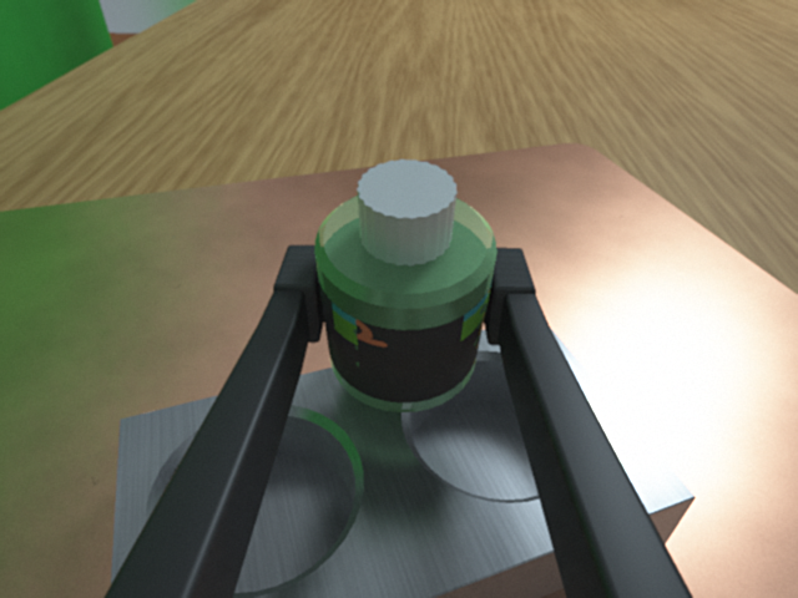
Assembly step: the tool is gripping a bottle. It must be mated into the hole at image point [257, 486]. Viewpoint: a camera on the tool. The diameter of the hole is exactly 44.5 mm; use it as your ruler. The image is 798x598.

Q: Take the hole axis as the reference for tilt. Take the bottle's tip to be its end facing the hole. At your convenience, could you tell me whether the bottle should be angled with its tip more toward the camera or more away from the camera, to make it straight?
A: Toward

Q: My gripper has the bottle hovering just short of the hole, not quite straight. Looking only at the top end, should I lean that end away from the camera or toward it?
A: Away from the camera.

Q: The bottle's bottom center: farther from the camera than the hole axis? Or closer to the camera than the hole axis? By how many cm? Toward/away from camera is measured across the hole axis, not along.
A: Farther, 2.8 cm

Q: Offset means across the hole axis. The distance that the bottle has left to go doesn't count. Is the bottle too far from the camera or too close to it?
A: Too far from the camera, by 28 mm.

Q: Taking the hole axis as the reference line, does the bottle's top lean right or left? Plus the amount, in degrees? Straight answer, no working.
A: Left, 1°

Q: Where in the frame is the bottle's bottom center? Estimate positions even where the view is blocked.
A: (402, 352)

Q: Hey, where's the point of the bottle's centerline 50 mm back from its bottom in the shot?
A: (406, 201)

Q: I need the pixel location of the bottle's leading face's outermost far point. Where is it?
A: (392, 305)

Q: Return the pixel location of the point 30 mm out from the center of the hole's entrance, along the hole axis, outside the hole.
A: (233, 400)

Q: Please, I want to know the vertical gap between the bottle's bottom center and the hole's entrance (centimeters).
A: 0.9 cm

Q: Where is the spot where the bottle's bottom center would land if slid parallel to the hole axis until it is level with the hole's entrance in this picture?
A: (402, 375)
